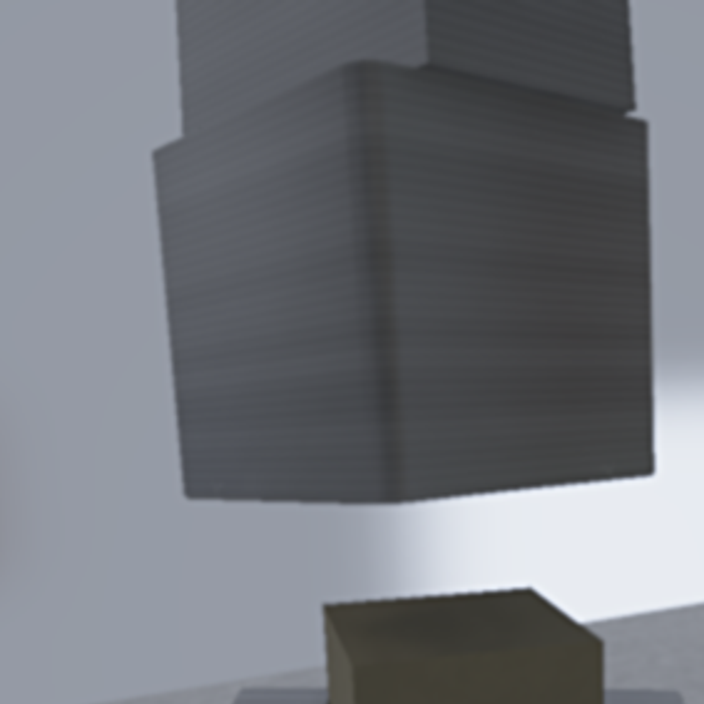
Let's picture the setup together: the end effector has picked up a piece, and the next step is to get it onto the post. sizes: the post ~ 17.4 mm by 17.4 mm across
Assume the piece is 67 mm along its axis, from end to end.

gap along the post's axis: 9.9 mm
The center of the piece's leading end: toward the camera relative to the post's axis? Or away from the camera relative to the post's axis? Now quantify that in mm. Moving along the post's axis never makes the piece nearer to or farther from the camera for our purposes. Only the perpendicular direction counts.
away, 0.9 mm
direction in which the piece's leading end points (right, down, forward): [0.05, 0.98, 0.17]
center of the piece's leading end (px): (418, 488)
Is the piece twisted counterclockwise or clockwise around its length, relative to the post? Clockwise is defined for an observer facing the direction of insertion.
counterclockwise
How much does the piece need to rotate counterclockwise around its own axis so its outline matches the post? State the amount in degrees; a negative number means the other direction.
-28.8
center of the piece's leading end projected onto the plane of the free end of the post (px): (423, 619)
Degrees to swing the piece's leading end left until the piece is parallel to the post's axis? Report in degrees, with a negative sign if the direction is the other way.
1.0
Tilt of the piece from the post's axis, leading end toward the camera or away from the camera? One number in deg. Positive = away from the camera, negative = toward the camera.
-5.1
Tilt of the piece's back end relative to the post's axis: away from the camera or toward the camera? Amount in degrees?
away, 5.1 degrees
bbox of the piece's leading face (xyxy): [174, 476, 667, 506]
